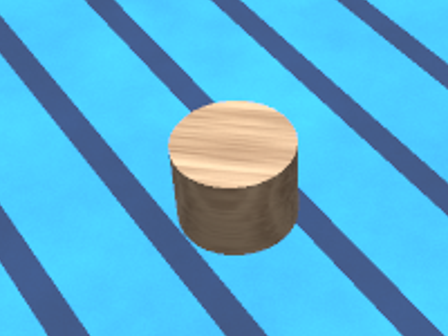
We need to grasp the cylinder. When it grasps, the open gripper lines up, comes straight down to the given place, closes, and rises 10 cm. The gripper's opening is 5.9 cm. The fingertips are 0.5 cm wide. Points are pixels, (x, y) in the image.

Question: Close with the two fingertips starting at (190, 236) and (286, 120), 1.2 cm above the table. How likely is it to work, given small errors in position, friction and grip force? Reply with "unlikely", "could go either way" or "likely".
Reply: likely
